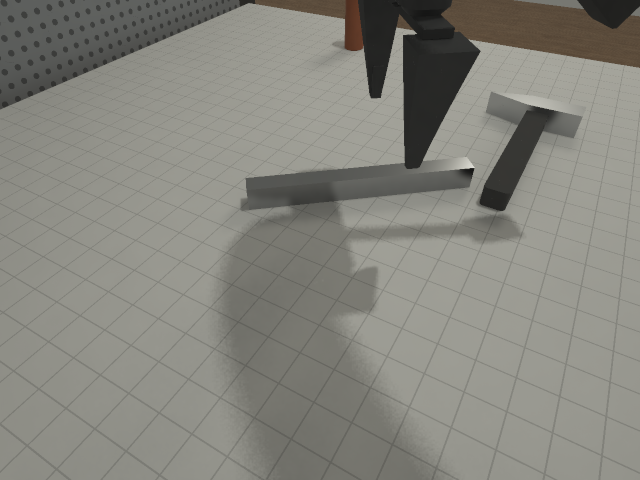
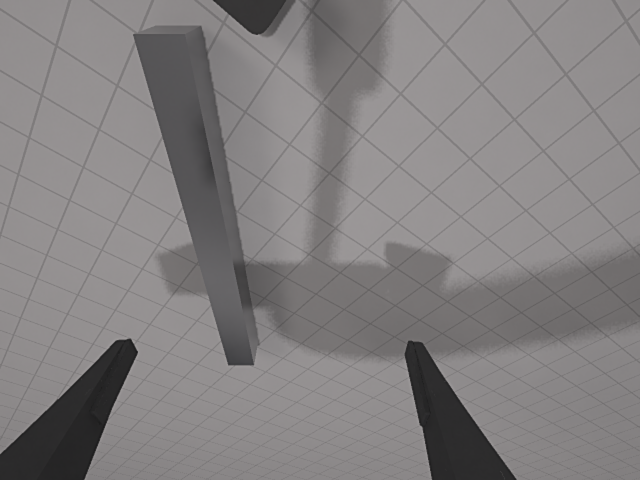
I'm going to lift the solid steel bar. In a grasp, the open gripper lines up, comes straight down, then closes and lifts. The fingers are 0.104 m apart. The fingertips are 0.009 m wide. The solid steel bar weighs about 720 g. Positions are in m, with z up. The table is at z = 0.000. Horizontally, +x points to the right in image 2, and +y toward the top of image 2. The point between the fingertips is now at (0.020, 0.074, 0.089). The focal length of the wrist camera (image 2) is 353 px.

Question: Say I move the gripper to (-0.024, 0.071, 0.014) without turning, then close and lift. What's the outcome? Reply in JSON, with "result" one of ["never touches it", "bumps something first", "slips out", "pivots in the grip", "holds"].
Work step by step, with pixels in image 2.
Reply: Open fingertips: (112, 233) and (300, 235)
Their height above the table: 0.014 m
Way in: clear.
The fingers overlap it by 0.008 m from their tips.
Width at the pads: 0.019 m
Once gripped, the pads press on it head-on.
Weight: about 720 g
Center of mass: (218, 243), 0.008 m horizontally from the middle of where it's gripped
The pads can hold that.
Answer: {"result": "holds"}
